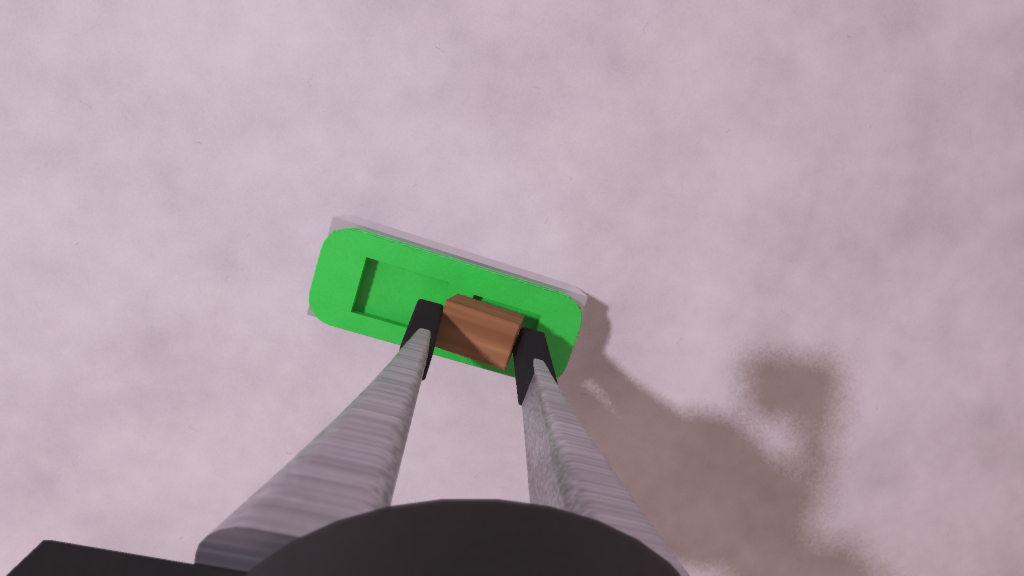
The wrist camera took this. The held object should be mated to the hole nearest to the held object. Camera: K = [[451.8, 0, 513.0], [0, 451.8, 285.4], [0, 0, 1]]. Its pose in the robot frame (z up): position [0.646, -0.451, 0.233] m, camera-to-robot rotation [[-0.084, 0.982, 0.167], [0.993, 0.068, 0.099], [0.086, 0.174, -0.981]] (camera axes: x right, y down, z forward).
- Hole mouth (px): (500, 326)
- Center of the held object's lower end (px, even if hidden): (484, 325)
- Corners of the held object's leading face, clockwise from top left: (459, 294), (523, 316), (510, 355), (447, 334)
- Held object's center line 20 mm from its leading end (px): (475, 335)
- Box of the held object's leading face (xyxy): [447, 294, 523, 355]
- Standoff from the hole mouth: 5.4 mm
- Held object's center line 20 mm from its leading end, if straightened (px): (486, 338)
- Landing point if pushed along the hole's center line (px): (484, 322)

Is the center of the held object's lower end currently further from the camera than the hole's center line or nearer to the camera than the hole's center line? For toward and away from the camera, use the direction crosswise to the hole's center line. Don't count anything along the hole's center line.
Nearer

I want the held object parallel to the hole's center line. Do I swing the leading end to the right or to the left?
Left

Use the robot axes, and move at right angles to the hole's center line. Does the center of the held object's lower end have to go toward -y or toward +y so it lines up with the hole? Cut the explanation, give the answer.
+y

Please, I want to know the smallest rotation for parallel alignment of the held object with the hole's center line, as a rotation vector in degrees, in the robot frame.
[-11, 3, 0]

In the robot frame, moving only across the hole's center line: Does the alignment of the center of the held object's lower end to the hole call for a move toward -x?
No

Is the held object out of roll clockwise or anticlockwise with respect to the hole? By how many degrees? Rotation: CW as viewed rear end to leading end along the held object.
Anticlockwise, 0.8°

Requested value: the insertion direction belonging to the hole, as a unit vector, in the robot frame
[0.00, 0.00, -1.00]

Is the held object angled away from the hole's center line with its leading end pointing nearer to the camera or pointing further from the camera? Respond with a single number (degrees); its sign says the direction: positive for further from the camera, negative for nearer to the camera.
5.8

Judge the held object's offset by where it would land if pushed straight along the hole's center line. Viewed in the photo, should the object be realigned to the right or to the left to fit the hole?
Right

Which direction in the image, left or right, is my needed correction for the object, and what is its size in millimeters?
Right, 6.7 mm

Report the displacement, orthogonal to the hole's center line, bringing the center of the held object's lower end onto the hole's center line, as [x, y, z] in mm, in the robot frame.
[1.8, 7.3, 0.0]
